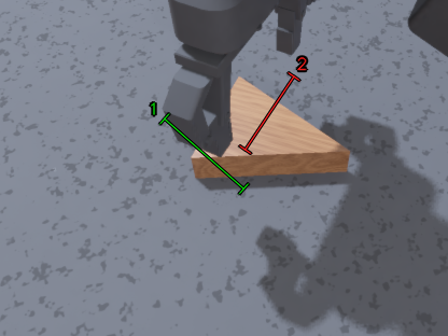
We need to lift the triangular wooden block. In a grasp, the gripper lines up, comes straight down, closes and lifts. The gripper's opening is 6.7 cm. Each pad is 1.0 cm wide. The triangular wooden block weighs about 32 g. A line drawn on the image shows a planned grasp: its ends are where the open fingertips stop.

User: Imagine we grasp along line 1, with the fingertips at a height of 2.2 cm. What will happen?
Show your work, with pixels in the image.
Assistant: Open fingertips: (164, 118) and (243, 188)
Way in: clear.
Between the pads: nothing. They close 0.3 cm short of it.
Answer: The fingers miss it, and close on air.
